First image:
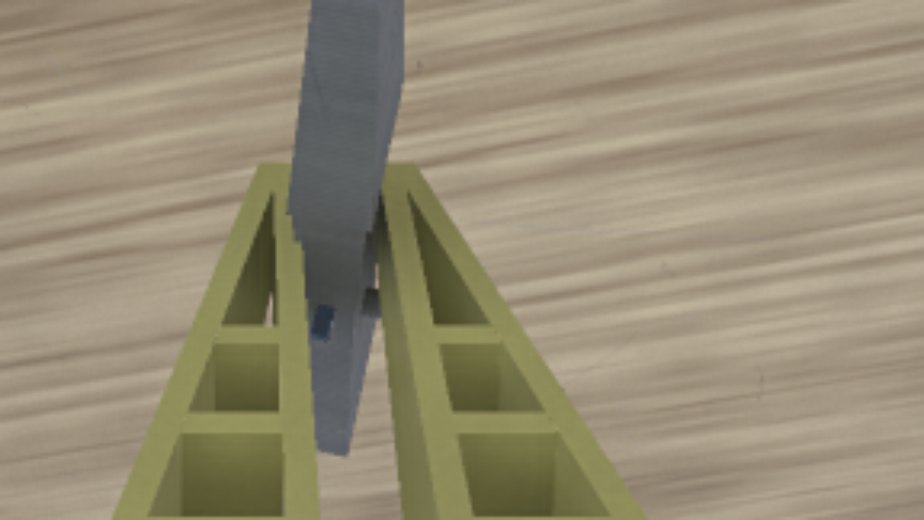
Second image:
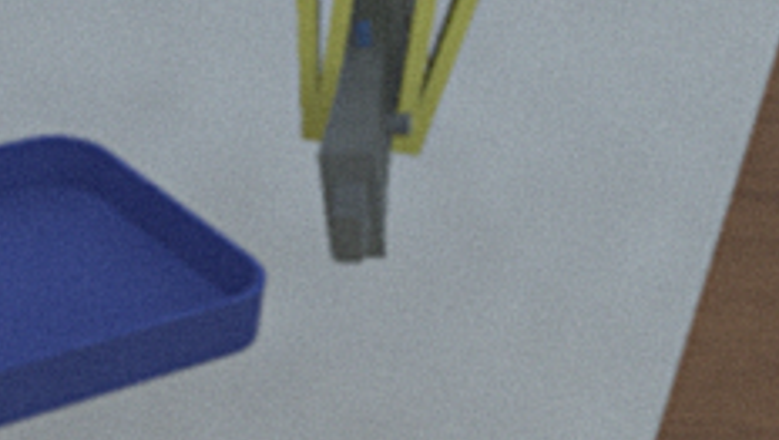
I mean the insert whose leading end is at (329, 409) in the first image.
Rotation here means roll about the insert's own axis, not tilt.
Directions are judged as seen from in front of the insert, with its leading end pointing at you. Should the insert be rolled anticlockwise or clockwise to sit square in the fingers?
Clockwise
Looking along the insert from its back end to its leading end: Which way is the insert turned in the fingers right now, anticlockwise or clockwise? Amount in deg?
Clockwise, 14°
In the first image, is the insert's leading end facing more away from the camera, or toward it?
Away
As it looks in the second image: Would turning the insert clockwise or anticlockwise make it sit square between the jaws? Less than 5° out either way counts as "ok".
Clockwise
